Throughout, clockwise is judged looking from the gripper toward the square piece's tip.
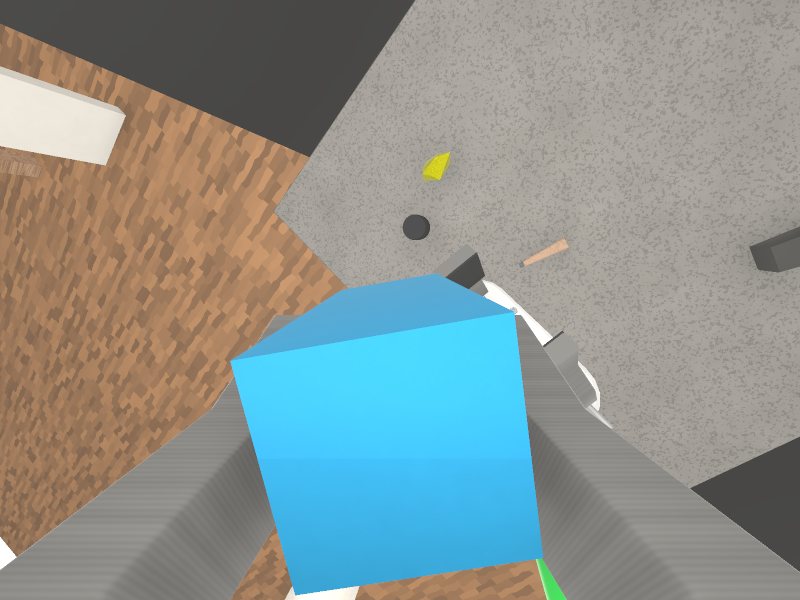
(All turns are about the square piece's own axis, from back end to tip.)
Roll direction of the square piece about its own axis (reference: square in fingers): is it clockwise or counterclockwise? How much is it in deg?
counterclockwise, 10°
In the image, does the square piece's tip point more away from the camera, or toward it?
away
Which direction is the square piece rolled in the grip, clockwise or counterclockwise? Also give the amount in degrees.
counterclockwise, 10°
